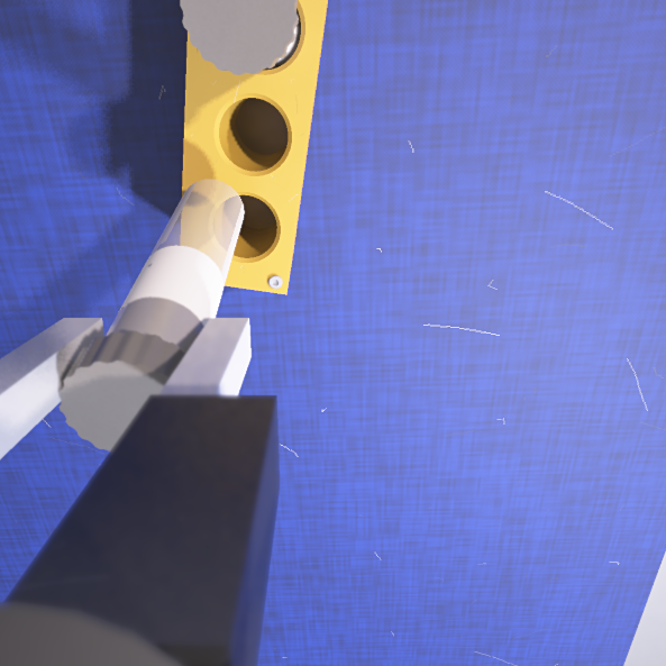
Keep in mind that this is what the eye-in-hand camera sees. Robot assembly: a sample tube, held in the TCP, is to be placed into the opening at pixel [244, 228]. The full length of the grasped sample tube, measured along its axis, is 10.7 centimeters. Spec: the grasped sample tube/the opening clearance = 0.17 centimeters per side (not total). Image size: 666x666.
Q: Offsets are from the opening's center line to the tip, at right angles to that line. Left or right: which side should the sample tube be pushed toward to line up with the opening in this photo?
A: right
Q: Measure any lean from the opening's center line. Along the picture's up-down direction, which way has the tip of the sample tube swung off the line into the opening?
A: Upward
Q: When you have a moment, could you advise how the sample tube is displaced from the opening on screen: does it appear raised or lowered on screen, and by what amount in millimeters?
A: Raised, 12.0 mm
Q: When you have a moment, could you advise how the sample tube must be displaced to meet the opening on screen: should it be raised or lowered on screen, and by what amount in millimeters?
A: Lowered, 12.0 mm
